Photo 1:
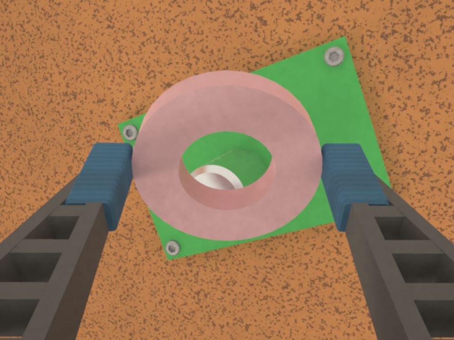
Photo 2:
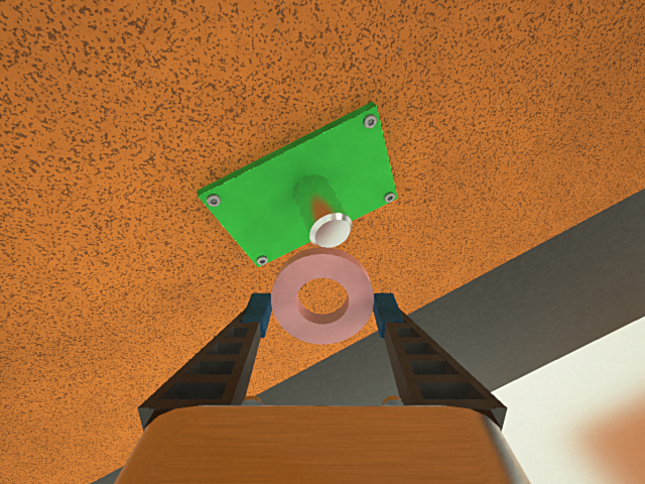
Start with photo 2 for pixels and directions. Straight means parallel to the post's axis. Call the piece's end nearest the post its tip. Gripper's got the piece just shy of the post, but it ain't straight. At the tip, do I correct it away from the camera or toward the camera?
Toward
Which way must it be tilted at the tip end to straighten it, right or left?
left
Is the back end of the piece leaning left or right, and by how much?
Left, 9°
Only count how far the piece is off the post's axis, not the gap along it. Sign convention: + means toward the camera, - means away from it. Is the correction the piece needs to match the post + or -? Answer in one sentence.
The correction is +.
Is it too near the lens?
No
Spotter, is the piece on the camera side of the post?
No
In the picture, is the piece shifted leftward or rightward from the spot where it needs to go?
It's shifted leftward.
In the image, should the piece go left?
No
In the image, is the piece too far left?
Yes
